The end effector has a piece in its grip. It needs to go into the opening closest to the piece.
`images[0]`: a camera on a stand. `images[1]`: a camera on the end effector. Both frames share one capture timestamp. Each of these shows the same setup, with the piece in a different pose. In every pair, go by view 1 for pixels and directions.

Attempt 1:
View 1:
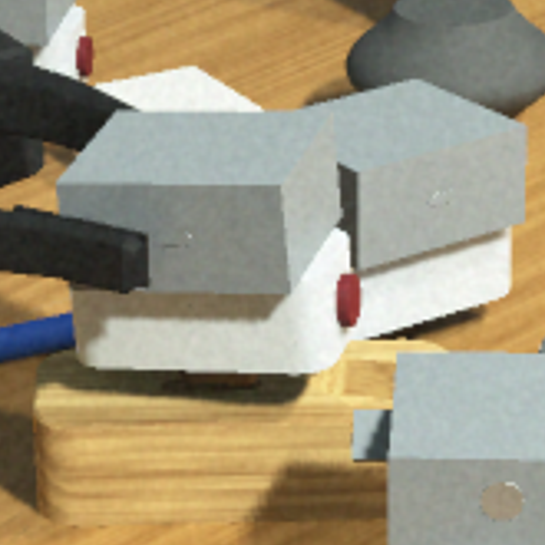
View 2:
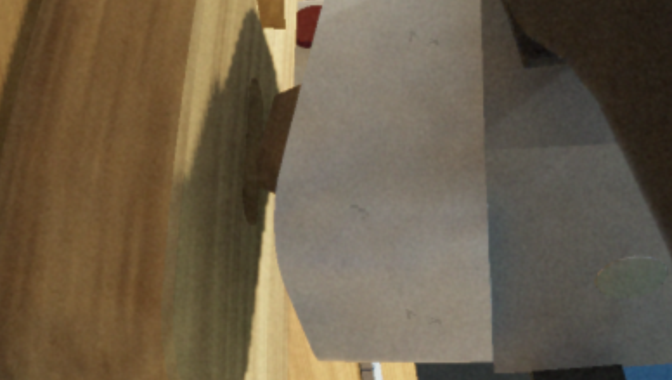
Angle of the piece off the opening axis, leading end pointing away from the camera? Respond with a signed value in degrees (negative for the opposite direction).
0
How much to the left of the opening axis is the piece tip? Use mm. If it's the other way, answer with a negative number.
-1.9
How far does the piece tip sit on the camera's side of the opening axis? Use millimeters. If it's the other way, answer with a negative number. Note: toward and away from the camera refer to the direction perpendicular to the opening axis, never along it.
1.0
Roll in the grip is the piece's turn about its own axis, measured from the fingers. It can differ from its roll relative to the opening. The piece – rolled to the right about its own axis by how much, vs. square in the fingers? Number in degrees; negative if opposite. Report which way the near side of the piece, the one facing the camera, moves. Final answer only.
15

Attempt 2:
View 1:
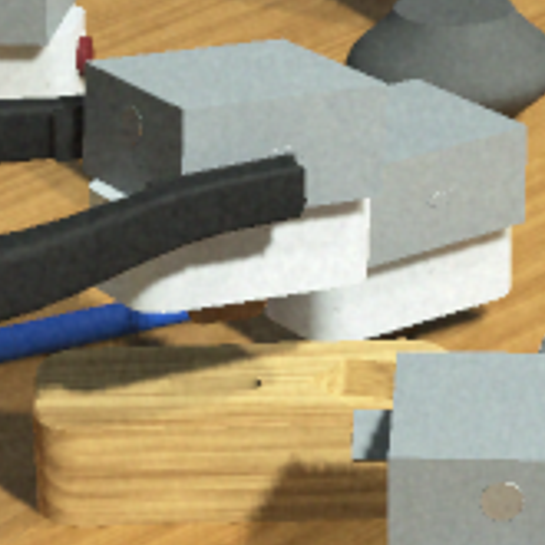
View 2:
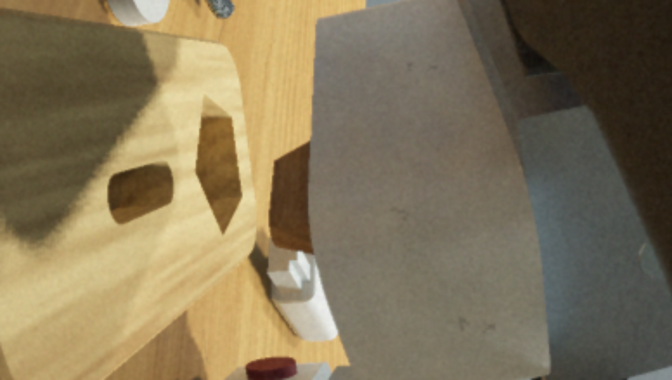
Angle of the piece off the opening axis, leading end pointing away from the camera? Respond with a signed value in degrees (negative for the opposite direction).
-5
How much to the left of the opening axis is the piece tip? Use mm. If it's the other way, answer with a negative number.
-3.3
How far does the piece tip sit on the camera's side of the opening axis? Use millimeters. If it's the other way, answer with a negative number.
3.4
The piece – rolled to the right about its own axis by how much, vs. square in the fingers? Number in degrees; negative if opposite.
4

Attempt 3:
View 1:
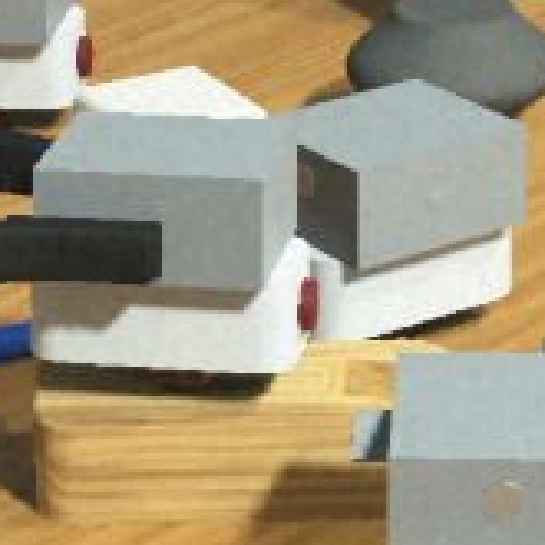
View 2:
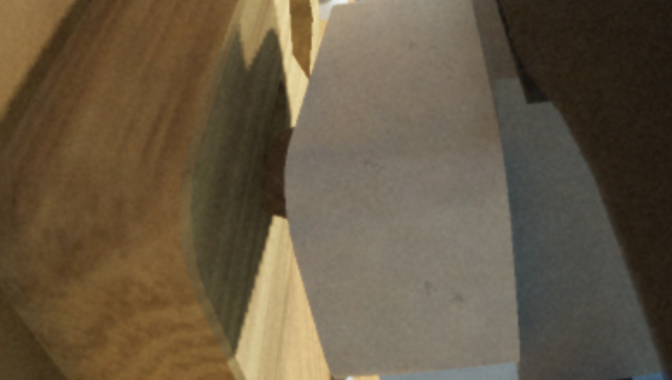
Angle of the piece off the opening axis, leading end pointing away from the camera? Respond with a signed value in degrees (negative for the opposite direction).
-3
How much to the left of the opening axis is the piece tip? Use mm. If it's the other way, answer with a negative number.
8.1
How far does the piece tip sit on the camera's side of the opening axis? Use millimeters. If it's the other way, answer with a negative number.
-0.7
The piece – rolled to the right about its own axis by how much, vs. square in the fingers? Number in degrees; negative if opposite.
0

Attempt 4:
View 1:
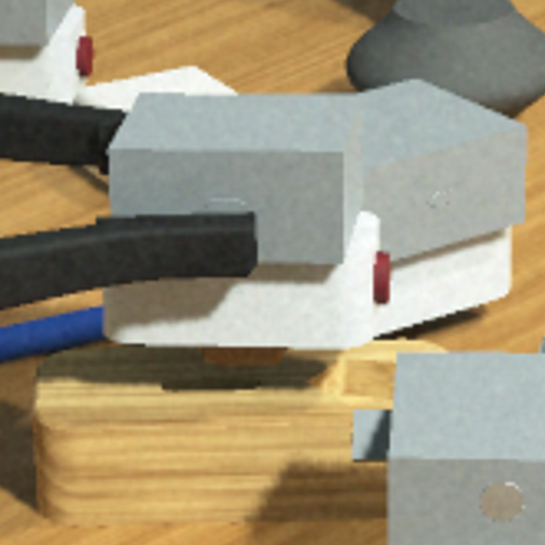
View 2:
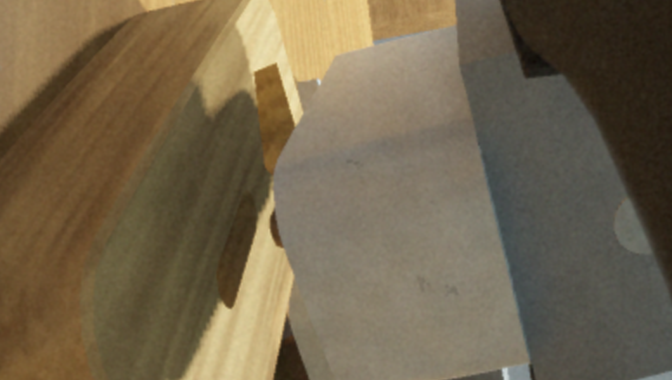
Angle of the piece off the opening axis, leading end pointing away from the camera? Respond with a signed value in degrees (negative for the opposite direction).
-4
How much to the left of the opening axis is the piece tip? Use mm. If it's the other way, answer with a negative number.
-6.5
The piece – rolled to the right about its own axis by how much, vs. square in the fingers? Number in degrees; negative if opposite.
-8

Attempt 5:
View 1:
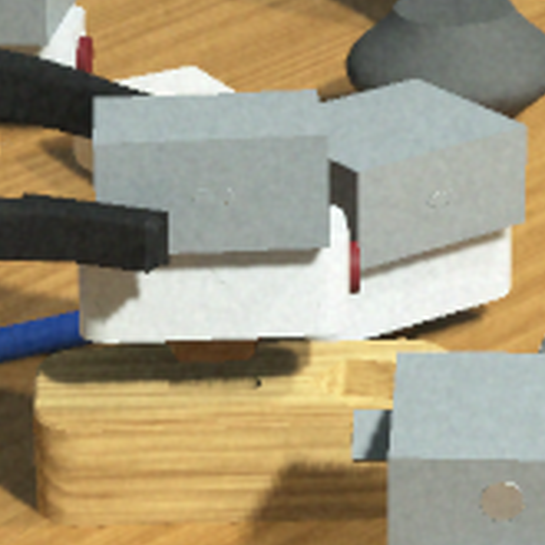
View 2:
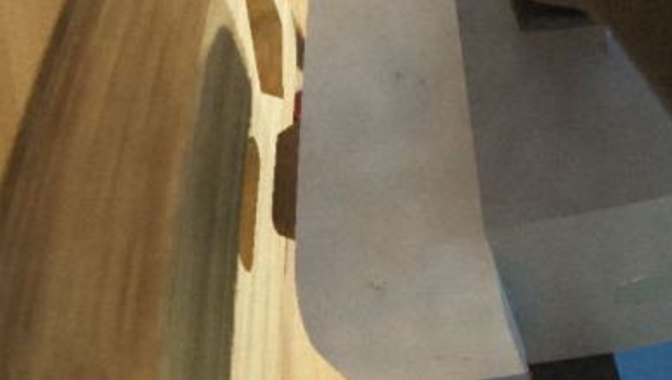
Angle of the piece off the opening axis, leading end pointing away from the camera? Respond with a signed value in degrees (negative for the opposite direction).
-7
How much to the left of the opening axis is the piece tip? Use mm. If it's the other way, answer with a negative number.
-0.8
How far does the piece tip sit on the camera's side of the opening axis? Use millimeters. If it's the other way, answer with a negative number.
-2.6
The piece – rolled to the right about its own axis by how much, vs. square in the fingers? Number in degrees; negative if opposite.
25

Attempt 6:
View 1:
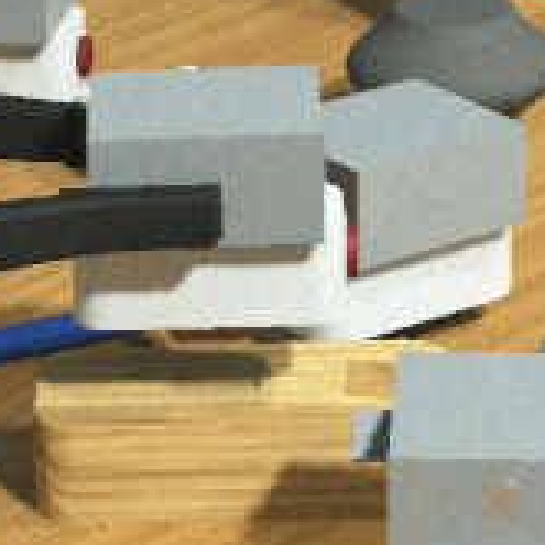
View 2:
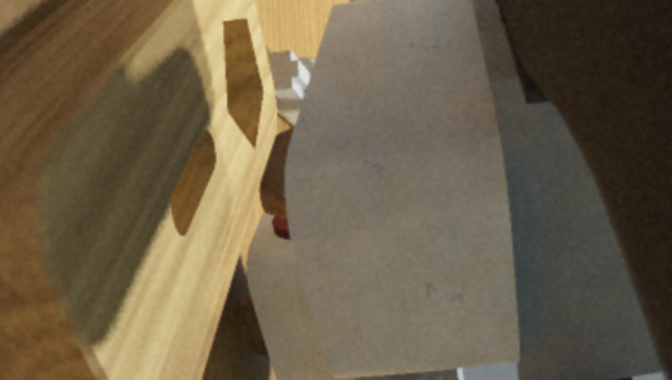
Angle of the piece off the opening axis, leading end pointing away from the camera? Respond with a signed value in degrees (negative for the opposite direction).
0
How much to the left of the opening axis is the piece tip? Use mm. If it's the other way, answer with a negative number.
0.0
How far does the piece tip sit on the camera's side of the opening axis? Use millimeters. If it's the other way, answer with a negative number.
0.0
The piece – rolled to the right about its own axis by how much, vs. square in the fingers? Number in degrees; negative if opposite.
0
